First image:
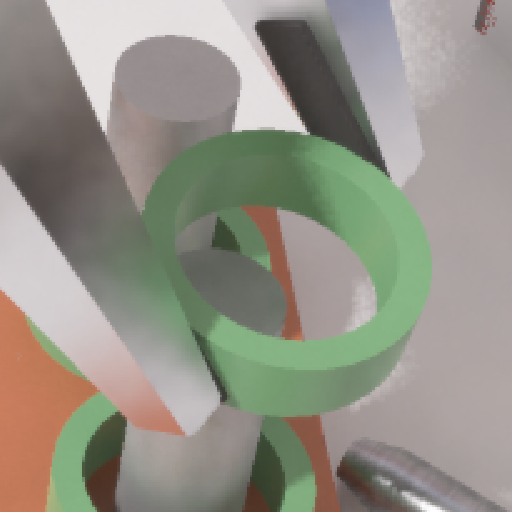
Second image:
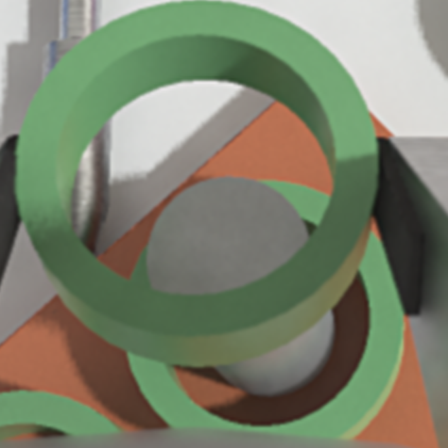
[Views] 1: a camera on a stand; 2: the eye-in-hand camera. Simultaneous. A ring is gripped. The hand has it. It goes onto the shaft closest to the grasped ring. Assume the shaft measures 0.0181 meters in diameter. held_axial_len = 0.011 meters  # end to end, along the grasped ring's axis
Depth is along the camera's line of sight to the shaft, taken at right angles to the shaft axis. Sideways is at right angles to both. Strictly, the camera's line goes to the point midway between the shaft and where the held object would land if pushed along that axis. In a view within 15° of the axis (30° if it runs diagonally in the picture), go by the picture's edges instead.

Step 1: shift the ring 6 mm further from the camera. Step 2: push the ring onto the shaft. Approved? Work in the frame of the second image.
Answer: Not yet. That move goes the wrong way. Swing the ring's top 7° to the left and 4° nearer to the camera, pivoting on its lower end. Shift the ring 6 mm nearer to the camera. Then guide it straight on.
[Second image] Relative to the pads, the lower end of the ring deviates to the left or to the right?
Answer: right
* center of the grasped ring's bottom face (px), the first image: (268, 295)
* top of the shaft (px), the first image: (217, 299)
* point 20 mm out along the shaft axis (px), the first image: (238, 192)
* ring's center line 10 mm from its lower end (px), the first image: (284, 250)
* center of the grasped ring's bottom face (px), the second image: (201, 199)
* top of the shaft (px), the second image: (228, 256)
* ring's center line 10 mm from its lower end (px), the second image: (195, 164)
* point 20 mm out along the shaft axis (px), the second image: (203, 212)
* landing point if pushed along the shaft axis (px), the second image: (205, 206)
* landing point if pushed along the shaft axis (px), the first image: (265, 309)
